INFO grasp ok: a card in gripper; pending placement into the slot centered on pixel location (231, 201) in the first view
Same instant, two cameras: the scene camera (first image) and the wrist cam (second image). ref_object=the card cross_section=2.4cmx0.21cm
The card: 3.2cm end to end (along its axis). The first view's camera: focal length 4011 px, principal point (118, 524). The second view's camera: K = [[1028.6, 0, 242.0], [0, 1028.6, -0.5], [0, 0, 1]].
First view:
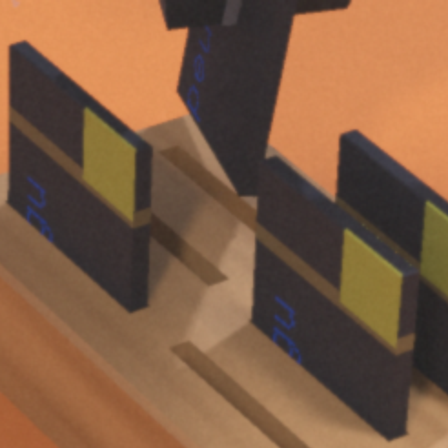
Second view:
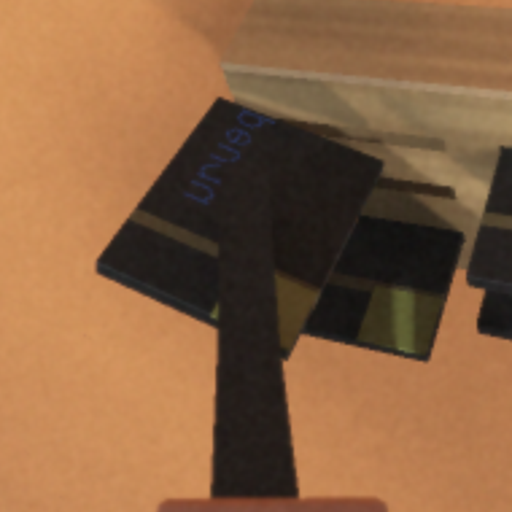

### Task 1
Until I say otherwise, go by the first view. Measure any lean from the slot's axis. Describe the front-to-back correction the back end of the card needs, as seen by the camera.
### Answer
Leaning toward the camera
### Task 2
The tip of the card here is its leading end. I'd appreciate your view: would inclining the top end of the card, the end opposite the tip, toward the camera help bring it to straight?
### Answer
Yes
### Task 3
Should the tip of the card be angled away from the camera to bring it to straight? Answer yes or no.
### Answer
yes
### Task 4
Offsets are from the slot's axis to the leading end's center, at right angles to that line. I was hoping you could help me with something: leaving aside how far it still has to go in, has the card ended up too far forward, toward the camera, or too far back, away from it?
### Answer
back
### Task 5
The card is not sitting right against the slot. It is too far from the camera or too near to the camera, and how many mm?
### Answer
Too far from the camera, by 6.7 mm.
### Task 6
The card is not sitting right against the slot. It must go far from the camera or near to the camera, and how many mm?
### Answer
Near to the camera, by 6.7 mm.
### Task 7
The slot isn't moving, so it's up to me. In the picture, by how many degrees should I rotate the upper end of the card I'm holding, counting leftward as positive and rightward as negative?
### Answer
8.0°
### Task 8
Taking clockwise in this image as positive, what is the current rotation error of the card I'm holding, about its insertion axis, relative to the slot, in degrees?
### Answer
+17.9°
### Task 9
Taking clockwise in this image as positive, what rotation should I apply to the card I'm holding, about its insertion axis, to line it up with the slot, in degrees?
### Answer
-17.9°
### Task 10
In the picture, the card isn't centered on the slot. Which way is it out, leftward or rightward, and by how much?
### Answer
Leftward, 1.9 mm
